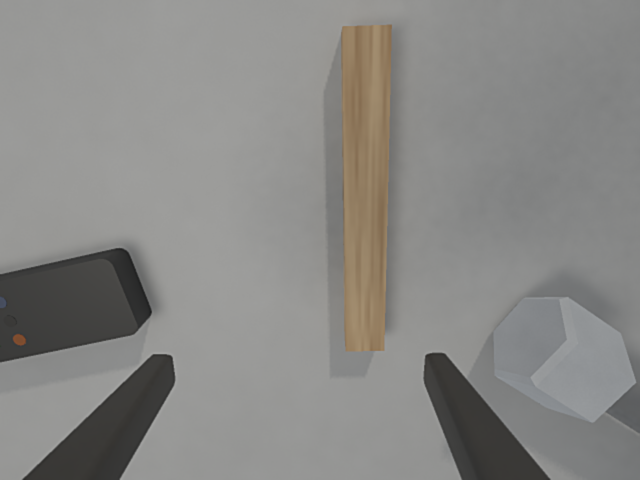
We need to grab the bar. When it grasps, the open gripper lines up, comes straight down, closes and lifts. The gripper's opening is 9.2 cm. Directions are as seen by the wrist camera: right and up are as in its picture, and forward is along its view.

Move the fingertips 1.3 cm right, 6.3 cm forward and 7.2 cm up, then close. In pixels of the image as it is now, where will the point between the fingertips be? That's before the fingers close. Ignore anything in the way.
(329, 193)

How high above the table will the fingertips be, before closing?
0.7 cm

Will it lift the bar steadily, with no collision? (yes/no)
yes

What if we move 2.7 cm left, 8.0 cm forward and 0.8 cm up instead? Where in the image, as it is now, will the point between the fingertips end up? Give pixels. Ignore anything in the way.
(259, 307)

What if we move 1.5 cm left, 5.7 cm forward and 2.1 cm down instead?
(274, 372)

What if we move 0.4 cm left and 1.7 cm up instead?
(287, 322)

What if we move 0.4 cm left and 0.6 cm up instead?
(288, 353)

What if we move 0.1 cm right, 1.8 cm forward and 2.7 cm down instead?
(302, 417)

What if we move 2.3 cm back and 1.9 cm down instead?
(294, 452)

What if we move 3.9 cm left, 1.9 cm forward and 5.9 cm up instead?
(206, 212)
